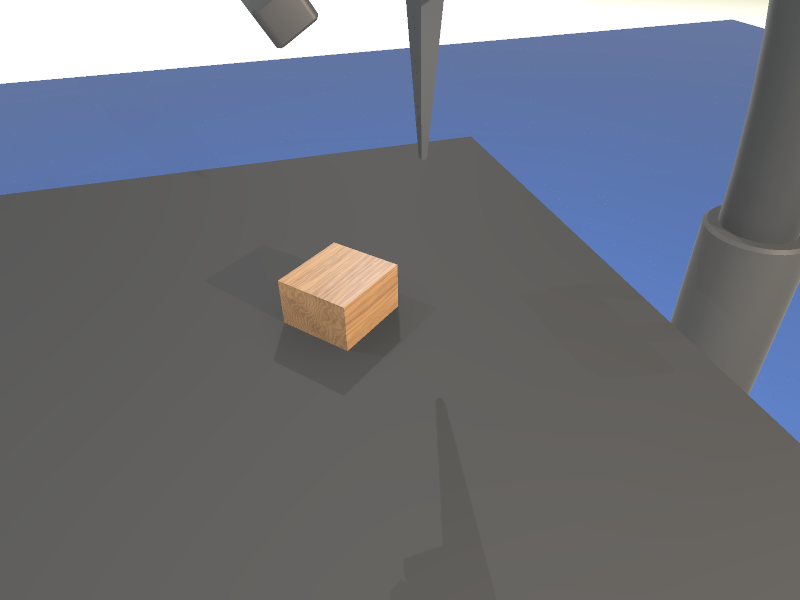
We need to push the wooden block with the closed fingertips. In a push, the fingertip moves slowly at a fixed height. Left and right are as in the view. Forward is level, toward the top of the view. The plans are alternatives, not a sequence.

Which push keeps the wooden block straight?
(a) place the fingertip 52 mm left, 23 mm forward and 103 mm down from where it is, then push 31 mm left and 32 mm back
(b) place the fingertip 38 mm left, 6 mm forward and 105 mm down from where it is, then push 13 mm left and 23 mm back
(b)

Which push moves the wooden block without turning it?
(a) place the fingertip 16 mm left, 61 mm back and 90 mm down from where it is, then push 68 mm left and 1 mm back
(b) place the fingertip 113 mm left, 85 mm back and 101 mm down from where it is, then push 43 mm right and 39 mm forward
(b)

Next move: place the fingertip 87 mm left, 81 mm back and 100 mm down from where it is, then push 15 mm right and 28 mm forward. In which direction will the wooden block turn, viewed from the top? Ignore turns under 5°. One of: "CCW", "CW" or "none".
none

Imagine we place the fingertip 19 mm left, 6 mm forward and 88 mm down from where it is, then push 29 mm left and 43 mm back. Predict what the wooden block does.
It slides, and turns clockwise by about 20° (seen from above).

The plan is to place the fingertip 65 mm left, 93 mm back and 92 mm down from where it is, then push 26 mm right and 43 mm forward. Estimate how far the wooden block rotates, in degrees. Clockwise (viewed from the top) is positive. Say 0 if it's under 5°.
-34

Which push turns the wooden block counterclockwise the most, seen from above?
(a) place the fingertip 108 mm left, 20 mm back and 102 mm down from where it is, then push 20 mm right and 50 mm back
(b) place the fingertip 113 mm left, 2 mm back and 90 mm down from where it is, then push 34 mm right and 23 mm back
(a)

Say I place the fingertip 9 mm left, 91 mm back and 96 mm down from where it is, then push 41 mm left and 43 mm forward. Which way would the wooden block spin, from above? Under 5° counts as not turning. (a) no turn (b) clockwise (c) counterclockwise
a

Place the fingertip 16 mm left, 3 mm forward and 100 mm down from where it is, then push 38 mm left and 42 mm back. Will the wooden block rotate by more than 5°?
Yes

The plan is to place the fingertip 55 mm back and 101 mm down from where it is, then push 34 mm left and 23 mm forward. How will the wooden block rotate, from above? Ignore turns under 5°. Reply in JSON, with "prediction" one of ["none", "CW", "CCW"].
{"prediction": "CCW"}

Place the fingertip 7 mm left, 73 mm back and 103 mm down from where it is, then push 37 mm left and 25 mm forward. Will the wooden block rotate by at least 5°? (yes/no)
no

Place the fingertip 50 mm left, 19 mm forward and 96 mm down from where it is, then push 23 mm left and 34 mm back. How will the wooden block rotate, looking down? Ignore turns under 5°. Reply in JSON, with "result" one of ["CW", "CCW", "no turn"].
{"result": "CCW"}

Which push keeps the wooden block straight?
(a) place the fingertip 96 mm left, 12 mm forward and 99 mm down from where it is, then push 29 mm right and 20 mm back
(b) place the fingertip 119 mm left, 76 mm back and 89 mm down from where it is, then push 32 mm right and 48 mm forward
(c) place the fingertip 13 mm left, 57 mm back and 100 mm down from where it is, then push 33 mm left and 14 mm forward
(c)
